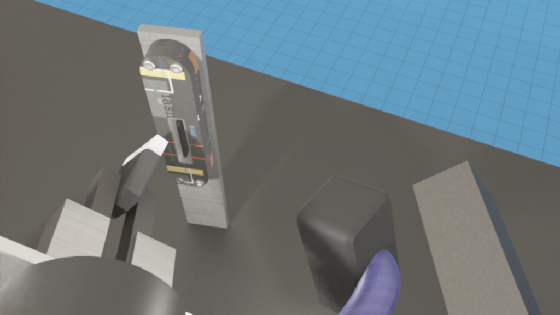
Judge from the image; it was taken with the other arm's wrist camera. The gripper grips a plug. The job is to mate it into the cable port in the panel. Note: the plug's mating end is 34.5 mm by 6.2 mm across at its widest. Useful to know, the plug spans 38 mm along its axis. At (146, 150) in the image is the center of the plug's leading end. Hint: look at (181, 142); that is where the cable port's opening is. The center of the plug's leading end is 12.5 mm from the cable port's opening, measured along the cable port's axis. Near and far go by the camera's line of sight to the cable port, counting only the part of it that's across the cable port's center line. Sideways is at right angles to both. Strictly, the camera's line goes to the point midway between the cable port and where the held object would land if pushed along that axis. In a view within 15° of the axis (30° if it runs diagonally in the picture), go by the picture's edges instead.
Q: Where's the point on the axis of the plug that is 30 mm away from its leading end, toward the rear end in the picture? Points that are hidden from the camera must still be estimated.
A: (118, 199)
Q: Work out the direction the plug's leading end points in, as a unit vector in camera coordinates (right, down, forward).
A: [0.27, -0.75, 0.60]
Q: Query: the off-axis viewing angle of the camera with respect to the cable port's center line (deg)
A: 54°
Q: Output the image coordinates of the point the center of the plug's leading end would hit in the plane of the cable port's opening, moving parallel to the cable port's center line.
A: (154, 131)
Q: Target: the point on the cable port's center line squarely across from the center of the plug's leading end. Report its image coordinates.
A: (174, 161)
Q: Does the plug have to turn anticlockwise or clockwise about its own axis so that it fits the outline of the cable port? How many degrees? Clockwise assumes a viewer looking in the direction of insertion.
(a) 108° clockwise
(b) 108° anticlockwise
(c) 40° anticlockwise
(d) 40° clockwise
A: c
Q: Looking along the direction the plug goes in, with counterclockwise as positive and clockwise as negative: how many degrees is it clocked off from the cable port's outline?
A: -40°
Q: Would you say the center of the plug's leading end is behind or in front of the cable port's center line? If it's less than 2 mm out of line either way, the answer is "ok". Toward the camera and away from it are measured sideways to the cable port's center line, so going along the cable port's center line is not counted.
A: ok
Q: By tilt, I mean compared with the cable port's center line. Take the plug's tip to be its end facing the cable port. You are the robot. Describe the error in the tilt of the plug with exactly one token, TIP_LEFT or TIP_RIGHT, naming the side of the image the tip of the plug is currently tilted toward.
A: TIP_RIGHT
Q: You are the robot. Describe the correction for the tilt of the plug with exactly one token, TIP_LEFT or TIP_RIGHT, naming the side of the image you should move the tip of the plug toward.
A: TIP_LEFT
